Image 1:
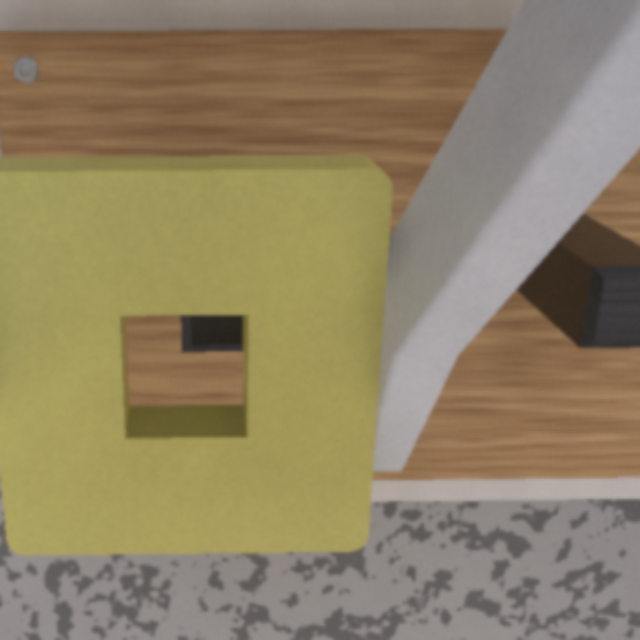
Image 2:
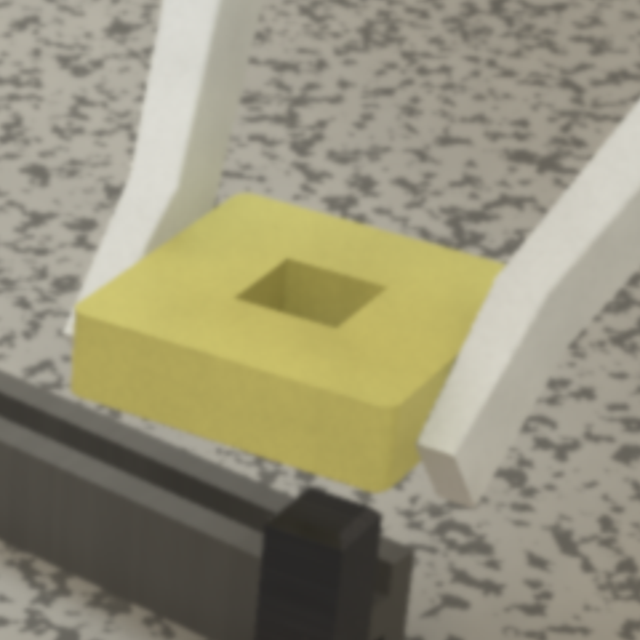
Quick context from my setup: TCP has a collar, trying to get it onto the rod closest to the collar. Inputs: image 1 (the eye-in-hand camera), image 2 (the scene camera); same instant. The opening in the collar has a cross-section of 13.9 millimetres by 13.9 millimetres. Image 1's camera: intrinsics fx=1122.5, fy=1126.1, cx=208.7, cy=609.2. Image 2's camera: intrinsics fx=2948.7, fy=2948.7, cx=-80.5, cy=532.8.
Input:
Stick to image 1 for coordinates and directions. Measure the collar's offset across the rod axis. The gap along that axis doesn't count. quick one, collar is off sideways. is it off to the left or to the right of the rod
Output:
to the left

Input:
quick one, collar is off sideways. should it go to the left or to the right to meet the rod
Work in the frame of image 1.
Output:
to the right

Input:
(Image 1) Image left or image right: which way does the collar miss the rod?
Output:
Image left
